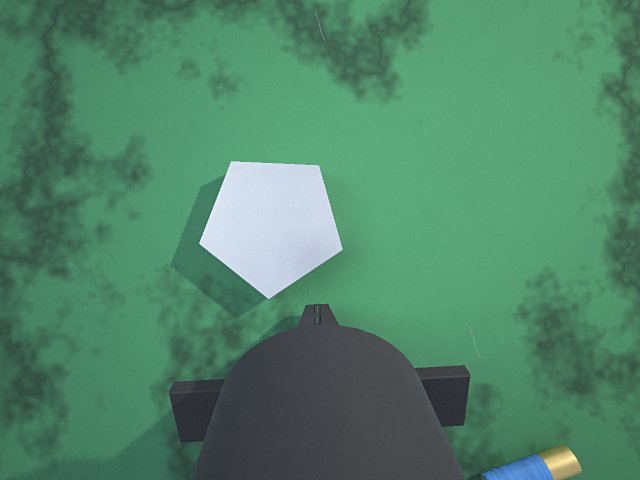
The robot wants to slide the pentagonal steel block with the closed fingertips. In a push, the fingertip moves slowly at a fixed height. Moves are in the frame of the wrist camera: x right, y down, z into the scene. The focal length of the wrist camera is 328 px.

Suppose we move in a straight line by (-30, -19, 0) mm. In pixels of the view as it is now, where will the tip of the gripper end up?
(264, 277)

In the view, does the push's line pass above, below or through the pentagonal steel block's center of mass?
Below it

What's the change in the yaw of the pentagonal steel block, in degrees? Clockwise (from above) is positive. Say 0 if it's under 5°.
19
